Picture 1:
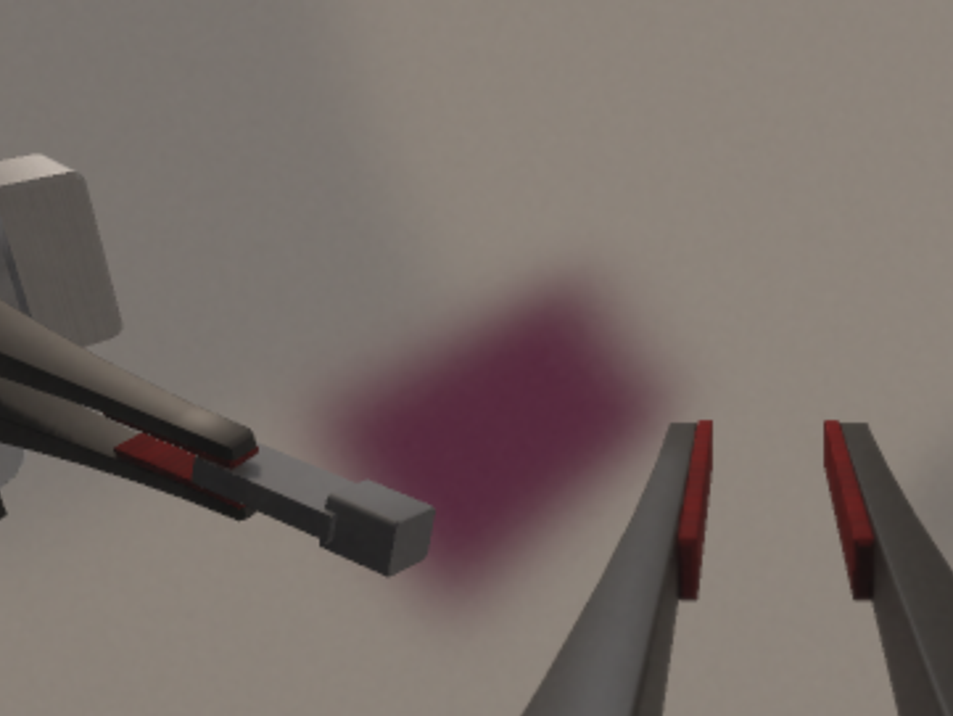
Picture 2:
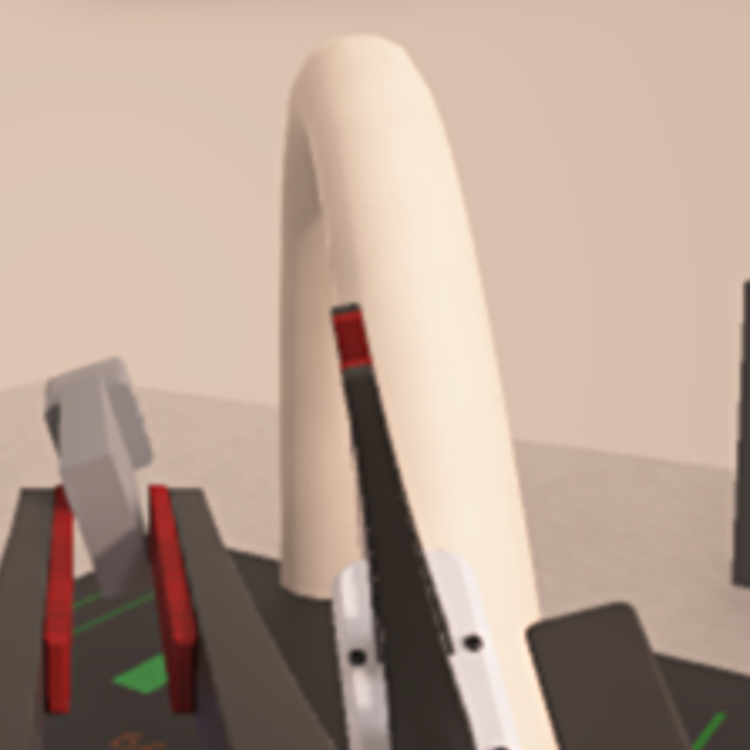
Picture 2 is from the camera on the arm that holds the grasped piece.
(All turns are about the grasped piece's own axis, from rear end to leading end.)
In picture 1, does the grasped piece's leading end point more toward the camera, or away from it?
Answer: toward
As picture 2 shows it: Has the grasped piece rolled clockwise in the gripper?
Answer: no
